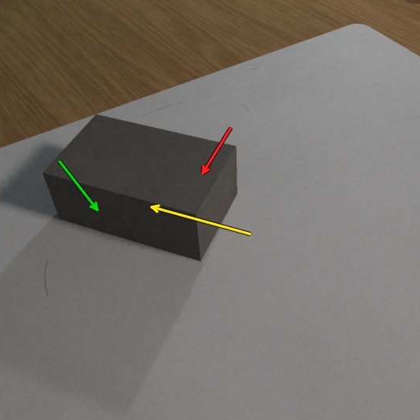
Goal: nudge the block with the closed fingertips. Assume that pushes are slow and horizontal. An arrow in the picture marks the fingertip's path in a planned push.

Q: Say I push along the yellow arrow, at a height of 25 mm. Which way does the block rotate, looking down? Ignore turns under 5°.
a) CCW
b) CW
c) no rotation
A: b
